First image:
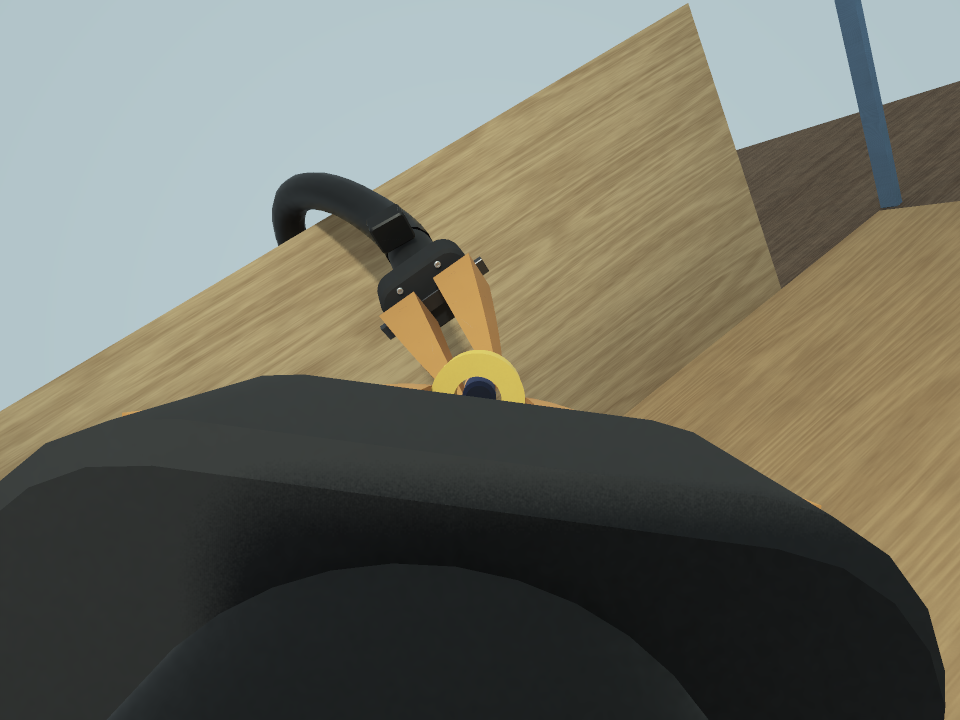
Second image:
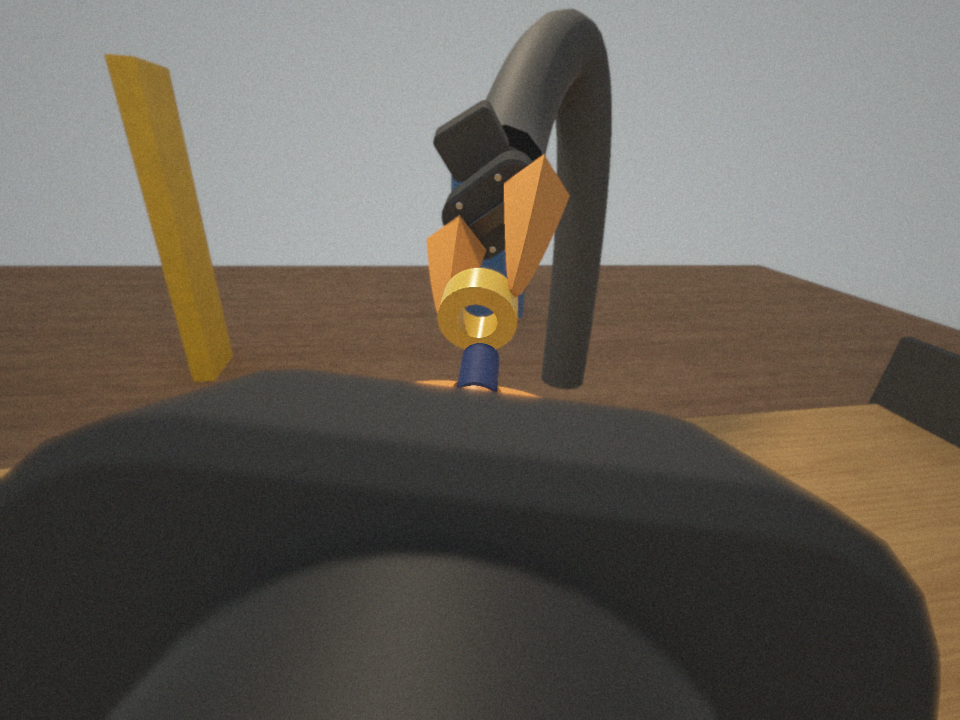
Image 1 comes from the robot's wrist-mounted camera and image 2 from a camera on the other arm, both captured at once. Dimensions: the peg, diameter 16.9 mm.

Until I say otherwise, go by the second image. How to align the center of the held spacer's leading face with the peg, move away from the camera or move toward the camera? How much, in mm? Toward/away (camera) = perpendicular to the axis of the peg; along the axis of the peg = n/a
5 mm away
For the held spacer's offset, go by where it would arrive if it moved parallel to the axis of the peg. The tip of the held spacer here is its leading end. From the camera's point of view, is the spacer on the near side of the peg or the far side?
The near side.
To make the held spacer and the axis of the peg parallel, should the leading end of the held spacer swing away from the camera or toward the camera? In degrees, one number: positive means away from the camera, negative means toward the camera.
0
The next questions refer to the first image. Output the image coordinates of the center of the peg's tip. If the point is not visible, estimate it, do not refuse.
[478, 398]
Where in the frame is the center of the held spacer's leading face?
[479, 392]
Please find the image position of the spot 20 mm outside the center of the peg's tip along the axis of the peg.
[477, 407]
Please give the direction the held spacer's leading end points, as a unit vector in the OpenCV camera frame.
[0.04, -0.09, 0.99]
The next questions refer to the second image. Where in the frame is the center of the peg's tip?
[481, 354]
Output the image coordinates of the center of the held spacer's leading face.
[476, 321]
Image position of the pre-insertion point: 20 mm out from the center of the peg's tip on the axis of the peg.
[484, 328]
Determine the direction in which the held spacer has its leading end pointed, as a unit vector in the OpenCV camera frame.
[-0.10, 0.65, -0.76]
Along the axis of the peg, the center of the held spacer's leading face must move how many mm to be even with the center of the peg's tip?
18 mm
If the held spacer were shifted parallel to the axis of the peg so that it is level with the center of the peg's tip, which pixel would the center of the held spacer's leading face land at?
[473, 345]
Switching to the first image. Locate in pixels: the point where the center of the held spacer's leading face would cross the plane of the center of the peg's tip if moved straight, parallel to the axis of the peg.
[479, 386]
